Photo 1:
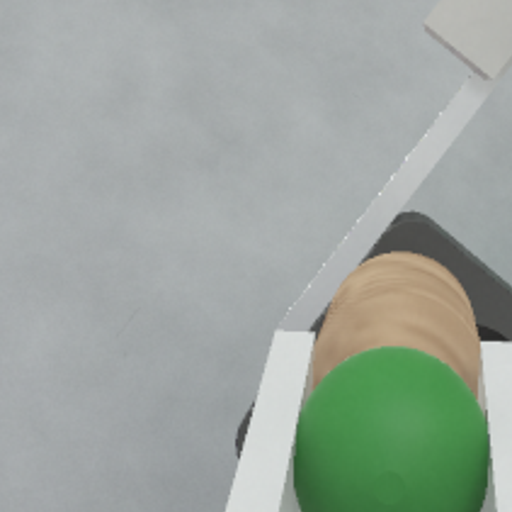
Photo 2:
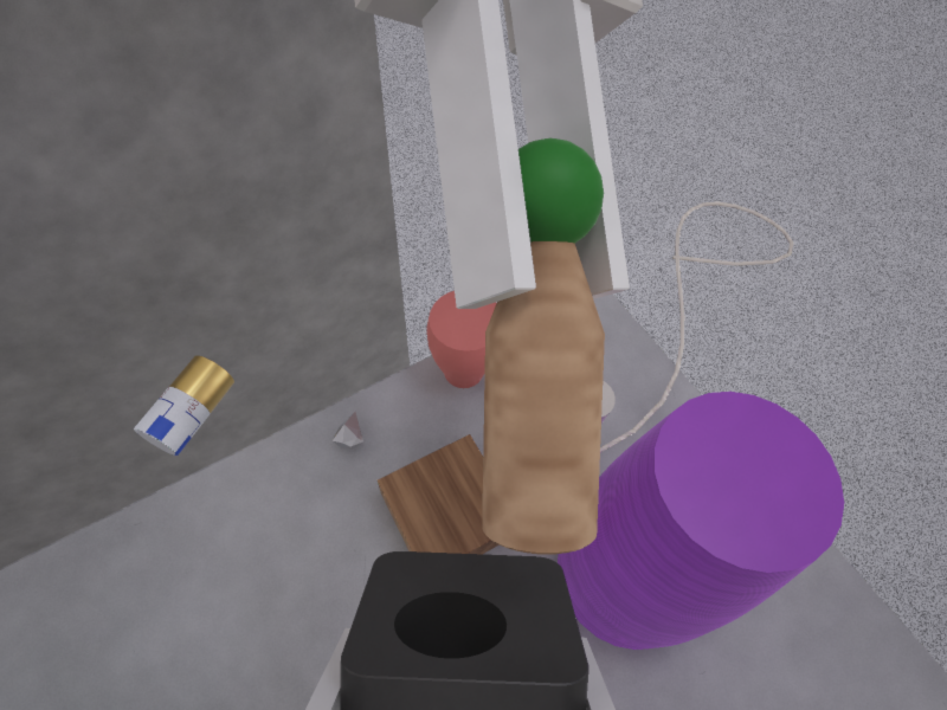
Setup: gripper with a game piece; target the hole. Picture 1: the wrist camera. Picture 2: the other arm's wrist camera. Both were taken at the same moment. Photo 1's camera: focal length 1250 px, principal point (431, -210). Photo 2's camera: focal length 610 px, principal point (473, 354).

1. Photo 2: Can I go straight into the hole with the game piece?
Not yet. Swing the game piece's back end 2° toward the camera, pivoting on its leading end. Move the game piece 15.2 mm left and 3.0 mm away from the camera. Then push it straight in.
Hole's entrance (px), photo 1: (464, 399)
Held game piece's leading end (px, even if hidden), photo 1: (400, 330)
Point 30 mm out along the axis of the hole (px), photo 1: (475, 448)
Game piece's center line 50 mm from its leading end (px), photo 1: (393, 432)
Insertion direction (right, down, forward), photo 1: [-0.02, 0.27, 0.96]
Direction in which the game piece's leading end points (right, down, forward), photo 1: [-0.01, 0.22, 0.97]
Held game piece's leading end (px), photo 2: (538, 530)
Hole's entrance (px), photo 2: (450, 622)
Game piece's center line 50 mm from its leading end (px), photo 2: (547, 243)
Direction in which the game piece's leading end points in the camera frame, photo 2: [-0.01, 0.99, 0.11]
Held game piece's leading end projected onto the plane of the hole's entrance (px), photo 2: (532, 637)
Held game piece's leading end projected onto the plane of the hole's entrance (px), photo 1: (401, 310)
